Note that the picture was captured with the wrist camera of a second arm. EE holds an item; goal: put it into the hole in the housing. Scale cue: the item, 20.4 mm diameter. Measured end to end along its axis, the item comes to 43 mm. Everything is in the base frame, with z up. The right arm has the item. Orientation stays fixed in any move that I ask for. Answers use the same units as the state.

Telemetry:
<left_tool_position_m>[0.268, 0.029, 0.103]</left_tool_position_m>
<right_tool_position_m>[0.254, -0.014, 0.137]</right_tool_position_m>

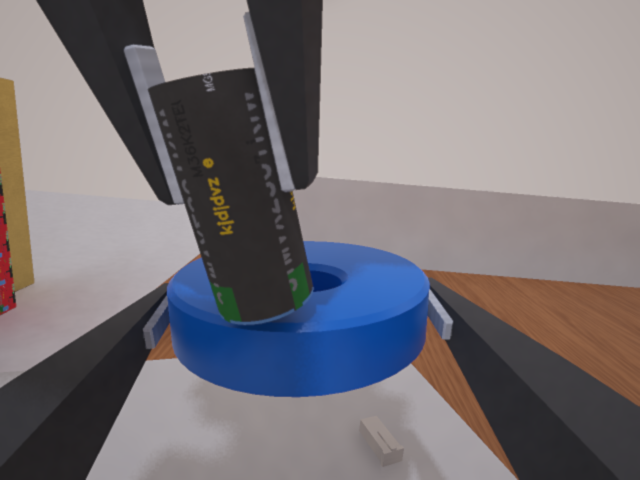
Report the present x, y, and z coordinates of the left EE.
[0.268, 0.029, 0.103]
